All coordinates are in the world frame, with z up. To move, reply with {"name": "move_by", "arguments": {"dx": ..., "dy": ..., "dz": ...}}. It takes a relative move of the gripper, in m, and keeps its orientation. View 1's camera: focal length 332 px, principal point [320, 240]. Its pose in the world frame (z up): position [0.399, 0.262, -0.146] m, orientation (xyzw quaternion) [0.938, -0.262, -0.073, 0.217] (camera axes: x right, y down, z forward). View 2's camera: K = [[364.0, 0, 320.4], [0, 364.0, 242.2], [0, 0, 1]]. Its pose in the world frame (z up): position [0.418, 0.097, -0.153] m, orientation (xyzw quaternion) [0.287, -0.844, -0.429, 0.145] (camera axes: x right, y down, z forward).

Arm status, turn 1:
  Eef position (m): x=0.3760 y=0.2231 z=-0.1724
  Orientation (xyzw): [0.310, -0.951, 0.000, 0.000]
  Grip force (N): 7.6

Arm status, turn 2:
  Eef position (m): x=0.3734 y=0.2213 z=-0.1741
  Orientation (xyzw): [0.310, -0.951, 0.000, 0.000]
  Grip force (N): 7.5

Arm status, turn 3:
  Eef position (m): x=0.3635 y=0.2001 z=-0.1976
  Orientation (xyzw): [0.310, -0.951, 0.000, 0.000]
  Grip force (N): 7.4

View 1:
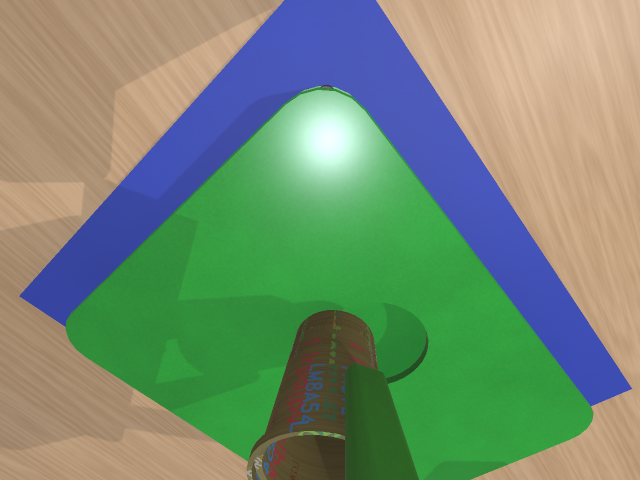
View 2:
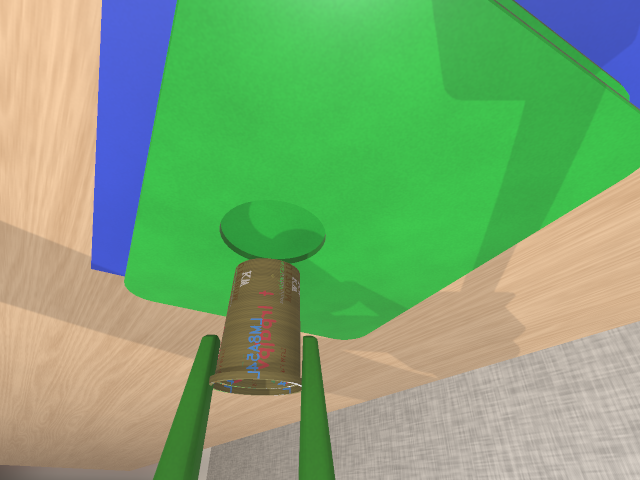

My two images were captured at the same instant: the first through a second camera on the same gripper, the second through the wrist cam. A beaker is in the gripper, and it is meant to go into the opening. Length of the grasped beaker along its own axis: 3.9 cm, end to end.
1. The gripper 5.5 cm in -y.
{"name": "move_by", "arguments": {"dx": 0.0000, "dy": -0.0550, "dz": 0.0000}}
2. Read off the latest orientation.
[0.310, -0.951, 0.000, 0.000]
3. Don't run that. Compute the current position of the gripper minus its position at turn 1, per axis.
x=-0.0125 y=-0.0230 z=-0.0252
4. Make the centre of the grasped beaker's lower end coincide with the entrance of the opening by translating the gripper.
{"name": "move_by", "arguments": {"dx": 0.0064, "dy": -0.0133, "dz": -0.0064}}
